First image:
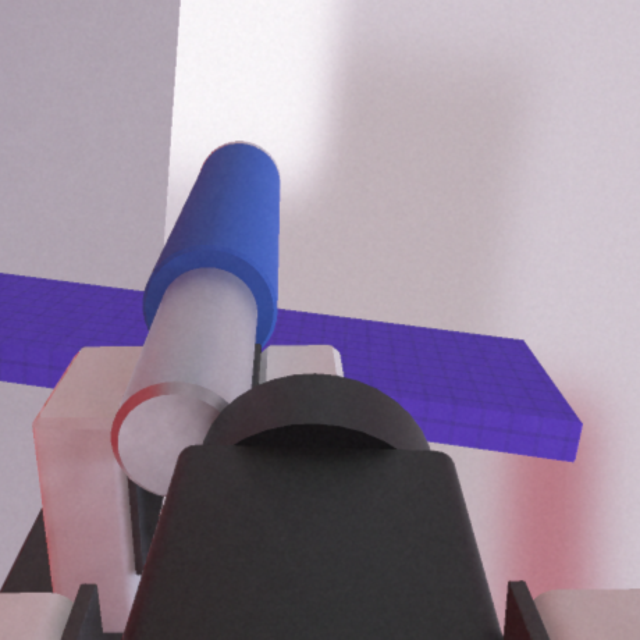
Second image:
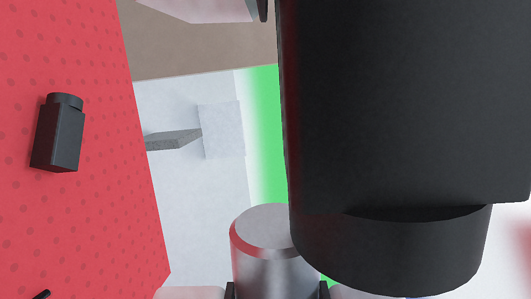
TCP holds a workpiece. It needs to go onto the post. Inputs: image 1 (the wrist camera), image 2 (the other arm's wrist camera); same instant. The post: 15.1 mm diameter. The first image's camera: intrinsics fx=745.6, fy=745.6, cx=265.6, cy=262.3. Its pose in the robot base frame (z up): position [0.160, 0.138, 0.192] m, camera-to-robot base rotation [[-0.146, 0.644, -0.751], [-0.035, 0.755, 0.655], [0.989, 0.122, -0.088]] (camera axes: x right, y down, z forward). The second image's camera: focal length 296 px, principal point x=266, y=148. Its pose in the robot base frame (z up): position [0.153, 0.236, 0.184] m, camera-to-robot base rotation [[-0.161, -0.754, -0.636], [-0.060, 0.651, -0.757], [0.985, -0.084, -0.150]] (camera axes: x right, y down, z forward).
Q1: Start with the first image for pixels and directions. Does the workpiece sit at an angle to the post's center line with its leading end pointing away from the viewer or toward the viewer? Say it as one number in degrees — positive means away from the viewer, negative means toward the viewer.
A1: 0

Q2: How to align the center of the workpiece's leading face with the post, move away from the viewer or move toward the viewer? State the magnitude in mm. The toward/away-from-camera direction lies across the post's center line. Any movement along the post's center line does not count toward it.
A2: 1.9 mm toward

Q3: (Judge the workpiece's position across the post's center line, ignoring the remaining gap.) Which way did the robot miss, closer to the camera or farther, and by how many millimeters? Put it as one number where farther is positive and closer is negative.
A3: +1.9 mm

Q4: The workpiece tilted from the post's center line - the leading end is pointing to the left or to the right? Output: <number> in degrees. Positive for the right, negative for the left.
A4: 3

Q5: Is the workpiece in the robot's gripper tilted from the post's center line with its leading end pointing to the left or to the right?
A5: right

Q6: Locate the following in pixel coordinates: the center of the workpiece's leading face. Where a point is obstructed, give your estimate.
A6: x=315, y=476

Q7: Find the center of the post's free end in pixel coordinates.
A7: x=177, y=447

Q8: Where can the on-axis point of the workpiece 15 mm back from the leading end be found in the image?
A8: x=313, y=576

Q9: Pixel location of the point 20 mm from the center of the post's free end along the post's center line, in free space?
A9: x=145, y=581

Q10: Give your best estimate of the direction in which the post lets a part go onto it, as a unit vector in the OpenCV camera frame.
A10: [0.02, -0.34, 0.94]

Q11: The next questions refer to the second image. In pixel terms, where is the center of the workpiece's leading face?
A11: x=376, y=229

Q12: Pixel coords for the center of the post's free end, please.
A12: x=275, y=222

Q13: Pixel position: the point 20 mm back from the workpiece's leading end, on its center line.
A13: x=383, y=96

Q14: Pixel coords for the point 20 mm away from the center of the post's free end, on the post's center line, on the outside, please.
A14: x=272, y=100

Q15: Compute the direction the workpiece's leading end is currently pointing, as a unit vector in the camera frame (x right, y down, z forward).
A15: [0.08, 0.94, 0.34]

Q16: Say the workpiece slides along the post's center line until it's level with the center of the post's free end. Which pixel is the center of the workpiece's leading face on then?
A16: x=375, y=233

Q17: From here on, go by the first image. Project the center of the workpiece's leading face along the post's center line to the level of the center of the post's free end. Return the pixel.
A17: x=314, y=472

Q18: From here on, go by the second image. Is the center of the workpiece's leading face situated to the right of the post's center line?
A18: yes

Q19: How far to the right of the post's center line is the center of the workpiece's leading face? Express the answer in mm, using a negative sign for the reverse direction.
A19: 15.5

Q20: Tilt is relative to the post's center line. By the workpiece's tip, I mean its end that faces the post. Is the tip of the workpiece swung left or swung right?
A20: It's swung right.

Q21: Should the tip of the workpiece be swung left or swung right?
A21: It should be swung left.
